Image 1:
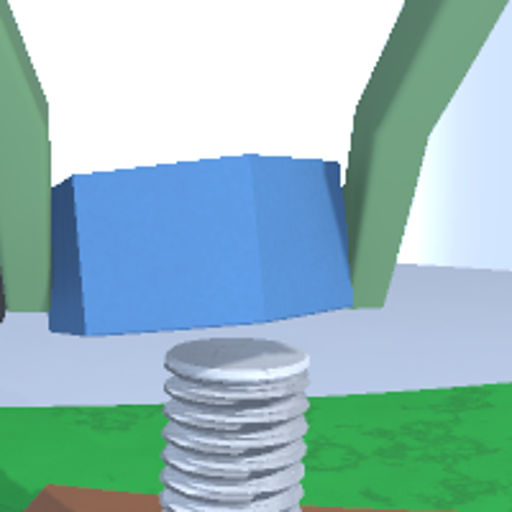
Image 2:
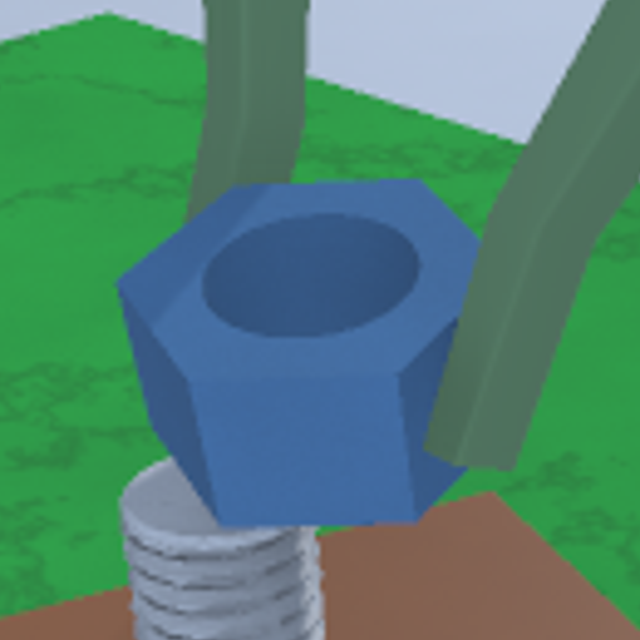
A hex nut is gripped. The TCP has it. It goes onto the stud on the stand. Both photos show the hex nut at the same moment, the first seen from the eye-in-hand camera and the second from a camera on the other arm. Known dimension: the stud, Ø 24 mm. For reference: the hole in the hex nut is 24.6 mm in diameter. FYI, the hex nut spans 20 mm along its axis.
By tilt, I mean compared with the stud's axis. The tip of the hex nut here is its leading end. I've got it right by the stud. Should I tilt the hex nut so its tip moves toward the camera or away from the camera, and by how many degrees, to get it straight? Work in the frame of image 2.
Tip toward the camera, 10°

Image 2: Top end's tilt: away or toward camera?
toward

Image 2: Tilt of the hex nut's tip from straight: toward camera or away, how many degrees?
Away, 10°

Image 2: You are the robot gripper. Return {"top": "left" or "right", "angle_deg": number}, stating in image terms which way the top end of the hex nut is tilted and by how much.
{"top": "left", "angle_deg": 5}

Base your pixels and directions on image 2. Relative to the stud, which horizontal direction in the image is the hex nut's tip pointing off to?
Right

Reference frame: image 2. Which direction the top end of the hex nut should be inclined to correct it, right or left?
It should be inclined to the right.

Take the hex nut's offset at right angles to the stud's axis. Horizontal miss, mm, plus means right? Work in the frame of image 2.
15 mm
